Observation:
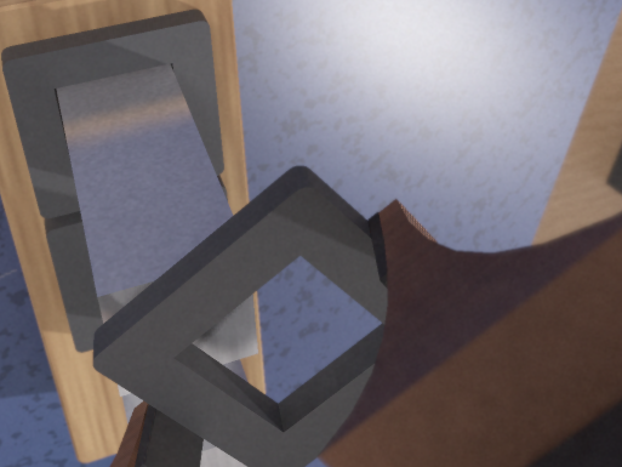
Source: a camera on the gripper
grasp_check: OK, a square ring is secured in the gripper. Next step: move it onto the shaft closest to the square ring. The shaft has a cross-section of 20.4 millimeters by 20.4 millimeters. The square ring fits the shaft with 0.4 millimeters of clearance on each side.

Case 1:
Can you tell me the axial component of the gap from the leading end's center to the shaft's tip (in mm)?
6.8
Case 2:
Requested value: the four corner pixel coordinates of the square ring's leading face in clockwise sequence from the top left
(87, 334), (299, 158), (467, 309), (273, 456)
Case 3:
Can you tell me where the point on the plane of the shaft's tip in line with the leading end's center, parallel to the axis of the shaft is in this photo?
(269, 284)
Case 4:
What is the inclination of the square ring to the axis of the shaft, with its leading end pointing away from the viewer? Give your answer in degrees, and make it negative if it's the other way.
7
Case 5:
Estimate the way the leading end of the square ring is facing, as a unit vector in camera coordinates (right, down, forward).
[-0.16, -0.42, 0.89]
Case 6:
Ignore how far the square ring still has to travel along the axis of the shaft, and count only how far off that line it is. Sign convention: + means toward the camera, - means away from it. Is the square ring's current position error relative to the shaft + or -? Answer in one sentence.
The error is +.
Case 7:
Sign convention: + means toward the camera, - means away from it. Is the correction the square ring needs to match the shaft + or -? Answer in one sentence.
The correction is -.
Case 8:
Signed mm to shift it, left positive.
13.0 mm
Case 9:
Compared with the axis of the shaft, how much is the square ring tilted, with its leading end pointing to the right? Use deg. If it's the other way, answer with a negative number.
8
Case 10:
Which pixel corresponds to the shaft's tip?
(183, 327)
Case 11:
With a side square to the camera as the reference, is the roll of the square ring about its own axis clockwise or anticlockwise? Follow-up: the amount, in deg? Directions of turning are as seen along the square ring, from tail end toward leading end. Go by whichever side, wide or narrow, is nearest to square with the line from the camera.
31° anticlockwise
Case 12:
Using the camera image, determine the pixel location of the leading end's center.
(285, 321)
